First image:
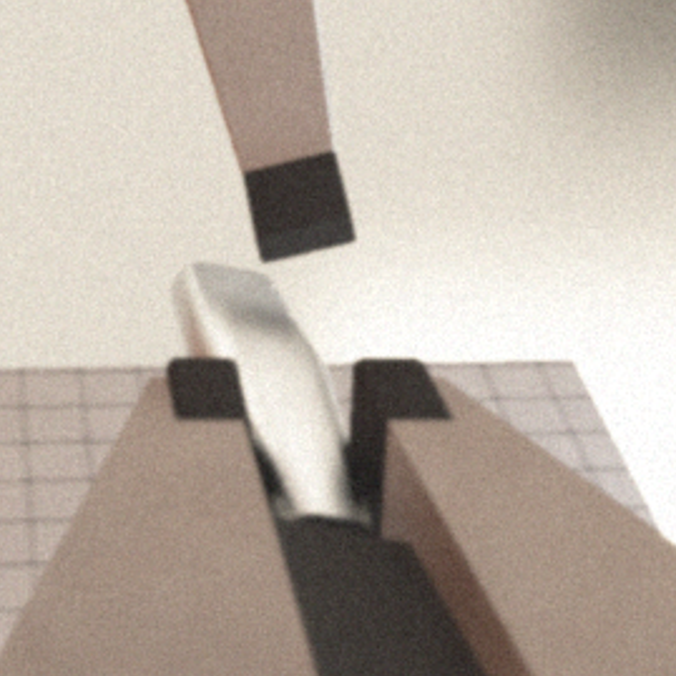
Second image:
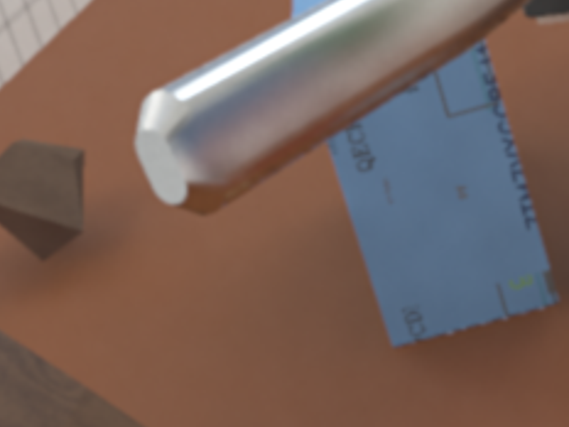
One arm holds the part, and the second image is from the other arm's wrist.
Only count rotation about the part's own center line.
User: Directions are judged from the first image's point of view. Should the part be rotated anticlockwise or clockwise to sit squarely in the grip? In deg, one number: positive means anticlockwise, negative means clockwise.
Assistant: +12
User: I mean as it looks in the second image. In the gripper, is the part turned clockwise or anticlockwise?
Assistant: anticlockwise
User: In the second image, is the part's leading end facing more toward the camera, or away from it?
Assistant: toward
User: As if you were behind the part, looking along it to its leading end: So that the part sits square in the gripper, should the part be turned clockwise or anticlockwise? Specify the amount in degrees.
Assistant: 12° anticlockwise
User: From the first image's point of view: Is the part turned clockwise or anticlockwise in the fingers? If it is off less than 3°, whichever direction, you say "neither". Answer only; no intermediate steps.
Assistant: clockwise
